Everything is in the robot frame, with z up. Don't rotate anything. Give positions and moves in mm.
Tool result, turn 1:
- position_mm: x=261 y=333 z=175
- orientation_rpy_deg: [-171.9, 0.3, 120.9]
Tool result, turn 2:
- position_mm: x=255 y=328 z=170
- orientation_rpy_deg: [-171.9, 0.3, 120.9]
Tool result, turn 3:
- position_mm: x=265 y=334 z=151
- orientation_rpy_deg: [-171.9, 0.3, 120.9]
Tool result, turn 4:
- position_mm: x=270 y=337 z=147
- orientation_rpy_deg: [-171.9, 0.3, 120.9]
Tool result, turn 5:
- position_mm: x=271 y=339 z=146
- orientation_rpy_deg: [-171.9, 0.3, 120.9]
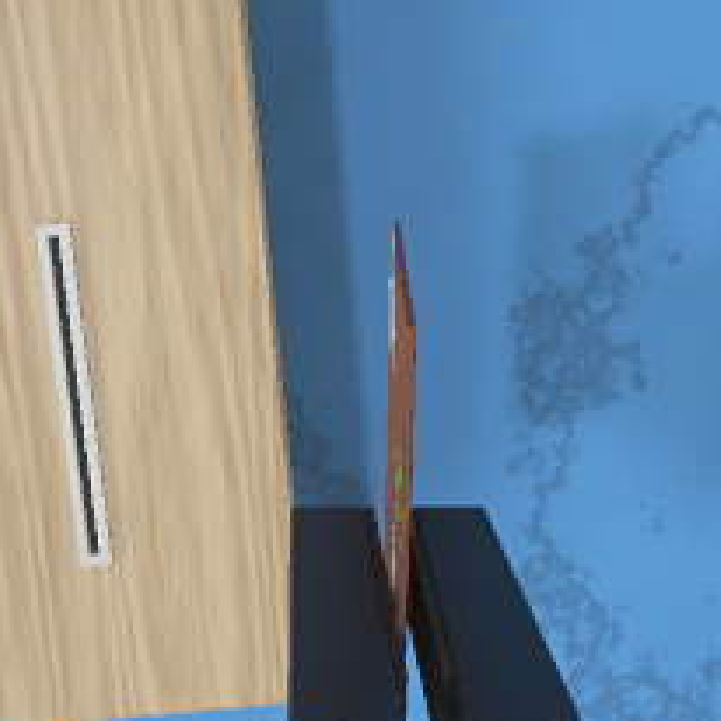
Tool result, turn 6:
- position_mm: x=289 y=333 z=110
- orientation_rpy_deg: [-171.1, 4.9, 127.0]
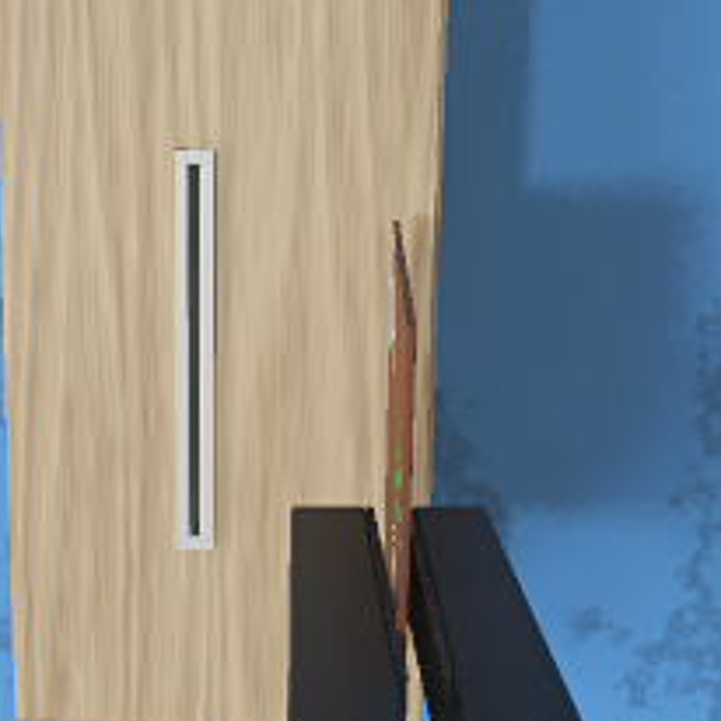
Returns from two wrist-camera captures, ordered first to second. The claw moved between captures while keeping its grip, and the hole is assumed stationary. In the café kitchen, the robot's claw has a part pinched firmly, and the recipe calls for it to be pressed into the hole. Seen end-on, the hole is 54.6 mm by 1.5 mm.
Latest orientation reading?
[-171.1, 4.9, 127.0]
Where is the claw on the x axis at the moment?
289
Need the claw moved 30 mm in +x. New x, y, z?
x=319 y=333 z=110
